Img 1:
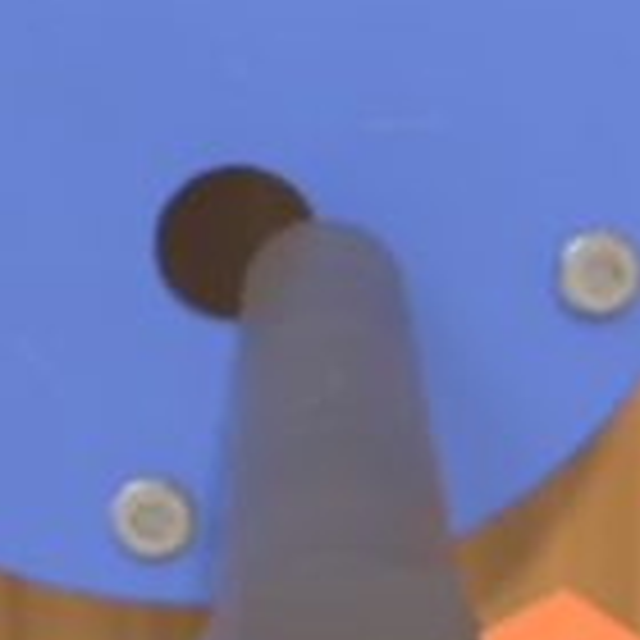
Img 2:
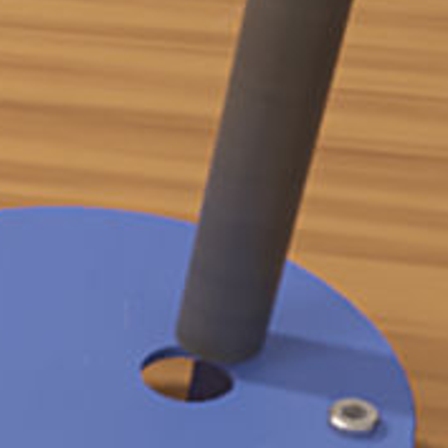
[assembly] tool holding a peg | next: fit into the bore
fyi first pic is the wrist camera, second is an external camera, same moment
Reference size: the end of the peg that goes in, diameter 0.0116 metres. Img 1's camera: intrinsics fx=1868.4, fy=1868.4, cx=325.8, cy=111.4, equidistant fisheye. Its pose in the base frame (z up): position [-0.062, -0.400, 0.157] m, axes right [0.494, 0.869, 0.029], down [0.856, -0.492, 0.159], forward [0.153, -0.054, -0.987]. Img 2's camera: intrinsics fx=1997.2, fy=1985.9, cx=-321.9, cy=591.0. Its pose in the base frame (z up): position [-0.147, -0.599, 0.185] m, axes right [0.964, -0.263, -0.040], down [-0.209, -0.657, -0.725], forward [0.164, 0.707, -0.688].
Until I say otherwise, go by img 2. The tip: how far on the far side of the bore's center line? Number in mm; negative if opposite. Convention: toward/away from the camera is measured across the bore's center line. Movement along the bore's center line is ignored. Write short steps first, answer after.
Img 2: tip at [219, 336], bore at [188, 373]
Img 1: tip at [324, 297], bore at [237, 247]
Let g be the gap along the axis, d the offset away from img 2's camera, and s the offset to the right in img 2
s ≈ 3.0 mm
In img 2 it looks 5.3 mm out along the axis: 0.8 g + 0.6 d = 5.3
In img 1 it looks 6.4 mm across the axis (right is positive): 1.0 d + 0.05 s = 6.4
Solving: g = 1.9 mm, d = 6.2 mm
Answer: +6.2
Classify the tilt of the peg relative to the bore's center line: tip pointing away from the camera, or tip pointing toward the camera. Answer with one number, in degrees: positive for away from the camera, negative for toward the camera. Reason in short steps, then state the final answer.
If it were straight, the peg would be seen about 55° from end-on
It's seen about 54° from end-on
Its rear end leans 55 - 54 = 1° toward the camera, so its tip points away from the camera
Answer: +1
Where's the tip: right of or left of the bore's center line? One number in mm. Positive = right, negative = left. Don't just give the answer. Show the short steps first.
Tip at [219, 336], bore at [188, 373]
Gap along the axis ≈ 1.9 mm
Pushed straight in, it lands at [217, 348]
Its miss has a component of 24.2 px right
Scale that way ≈ 8.0 px/mm
Offset = 24.2 / 8.0 = 3.0 mm
Answer: +3.0
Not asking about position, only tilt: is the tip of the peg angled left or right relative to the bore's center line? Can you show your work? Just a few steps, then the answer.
Tip at [219, 336]
30 mm back along its center line: [267, 134]
If it were straight, that would be at [256, 131]
The difference has a component of 11.3 px right
At about 8.73 px/mm, that's 11.3 / 8.73 = 1.3 mm
Its rear end leans asin(1.3 / 30) = 2° that way, so its tip points left
Answer: left
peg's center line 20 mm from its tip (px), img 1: [328, 395]
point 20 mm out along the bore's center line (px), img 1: [231, 322]
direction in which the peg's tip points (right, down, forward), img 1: [-0.01, -0.20, 0.98]
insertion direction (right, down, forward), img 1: [-0.03, -0.16, 0.99]
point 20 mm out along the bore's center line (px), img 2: [210, 241]
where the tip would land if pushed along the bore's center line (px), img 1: [323, 290]
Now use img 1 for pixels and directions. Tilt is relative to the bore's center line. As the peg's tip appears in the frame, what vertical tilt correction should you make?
Tip tilted down
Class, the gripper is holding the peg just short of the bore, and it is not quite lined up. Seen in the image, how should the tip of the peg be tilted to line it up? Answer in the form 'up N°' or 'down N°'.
down 2°
